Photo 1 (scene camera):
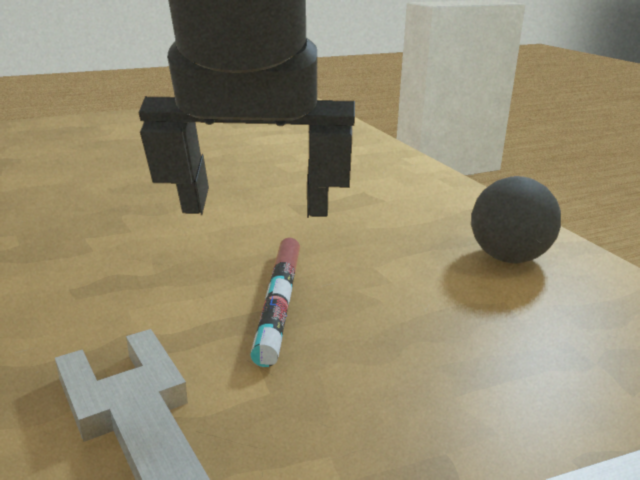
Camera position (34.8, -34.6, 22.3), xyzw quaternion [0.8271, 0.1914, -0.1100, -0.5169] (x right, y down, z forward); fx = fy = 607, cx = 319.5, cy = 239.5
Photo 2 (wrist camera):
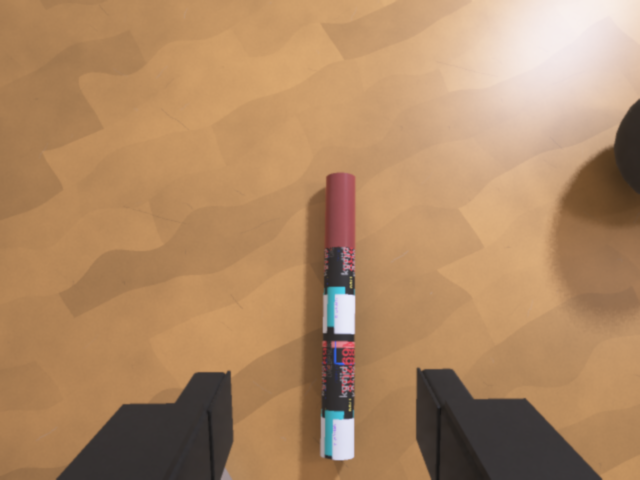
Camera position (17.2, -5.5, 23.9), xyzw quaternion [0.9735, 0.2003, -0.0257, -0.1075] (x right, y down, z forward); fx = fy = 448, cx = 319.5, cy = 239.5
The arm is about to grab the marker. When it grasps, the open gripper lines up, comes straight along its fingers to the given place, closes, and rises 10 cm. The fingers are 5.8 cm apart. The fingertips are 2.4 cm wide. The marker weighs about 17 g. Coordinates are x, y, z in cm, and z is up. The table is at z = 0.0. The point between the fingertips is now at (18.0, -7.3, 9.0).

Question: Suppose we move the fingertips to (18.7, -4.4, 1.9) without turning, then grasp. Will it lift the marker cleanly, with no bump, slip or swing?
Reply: No

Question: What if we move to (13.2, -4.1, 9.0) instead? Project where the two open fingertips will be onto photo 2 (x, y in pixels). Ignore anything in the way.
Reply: (145, 255) and (315, 252)

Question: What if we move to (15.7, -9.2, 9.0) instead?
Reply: (138, 434) and (323, 431)

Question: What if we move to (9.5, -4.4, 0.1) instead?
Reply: (146, 265) and (253, 263)

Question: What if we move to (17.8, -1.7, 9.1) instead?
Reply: (297, 243) and (468, 240)

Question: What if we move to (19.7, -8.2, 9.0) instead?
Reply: (266, 458) and (454, 455)

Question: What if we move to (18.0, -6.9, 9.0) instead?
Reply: (237, 395) and (419, 392)

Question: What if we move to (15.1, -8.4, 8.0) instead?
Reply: (143, 397) and (315, 394)
